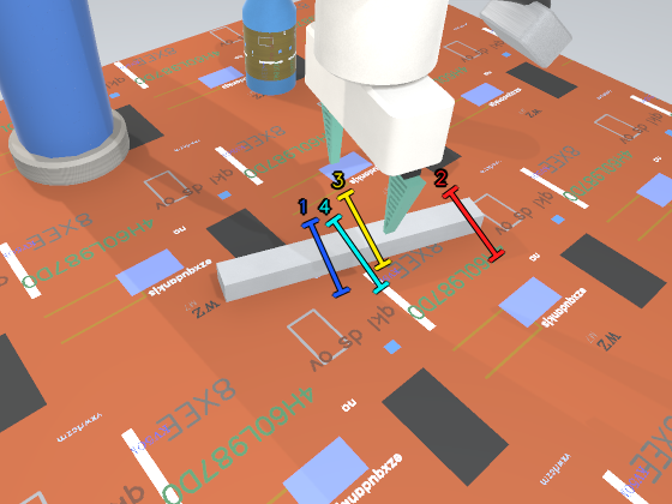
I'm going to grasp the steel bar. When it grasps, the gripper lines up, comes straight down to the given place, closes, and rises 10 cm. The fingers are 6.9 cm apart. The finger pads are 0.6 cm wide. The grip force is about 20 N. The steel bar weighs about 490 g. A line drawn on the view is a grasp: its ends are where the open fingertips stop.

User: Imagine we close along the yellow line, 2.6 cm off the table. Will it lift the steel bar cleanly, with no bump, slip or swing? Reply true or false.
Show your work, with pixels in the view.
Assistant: Open fingertips: [345, 194] and [382, 264]
Way in: clear.
Between the pads: nothing. They close 1.0 cm short of it.
Answer: false
